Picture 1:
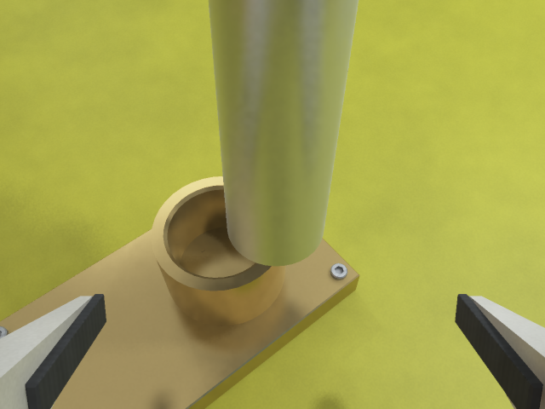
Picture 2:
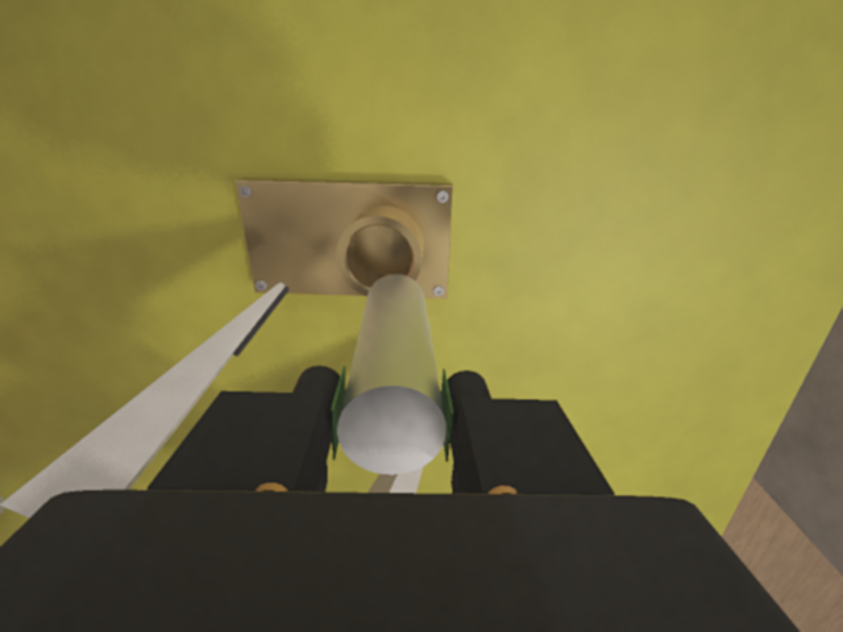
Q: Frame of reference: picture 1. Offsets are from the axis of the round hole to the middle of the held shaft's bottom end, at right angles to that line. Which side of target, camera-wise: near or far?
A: Near.
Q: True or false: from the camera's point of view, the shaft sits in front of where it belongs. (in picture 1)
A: True
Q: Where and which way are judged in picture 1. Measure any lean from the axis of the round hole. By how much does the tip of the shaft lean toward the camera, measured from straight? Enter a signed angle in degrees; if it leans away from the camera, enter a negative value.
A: 5.5°
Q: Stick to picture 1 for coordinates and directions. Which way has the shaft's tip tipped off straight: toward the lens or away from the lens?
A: Toward the lens, by 5.5°.
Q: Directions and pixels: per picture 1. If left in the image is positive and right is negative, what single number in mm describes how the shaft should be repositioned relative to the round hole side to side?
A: +17 mm
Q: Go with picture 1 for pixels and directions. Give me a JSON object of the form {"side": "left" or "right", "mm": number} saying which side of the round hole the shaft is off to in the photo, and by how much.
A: {"side": "right", "mm": 17}
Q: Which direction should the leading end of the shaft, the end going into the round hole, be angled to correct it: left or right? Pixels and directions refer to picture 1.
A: right
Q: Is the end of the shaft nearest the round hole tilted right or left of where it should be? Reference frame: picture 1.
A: left
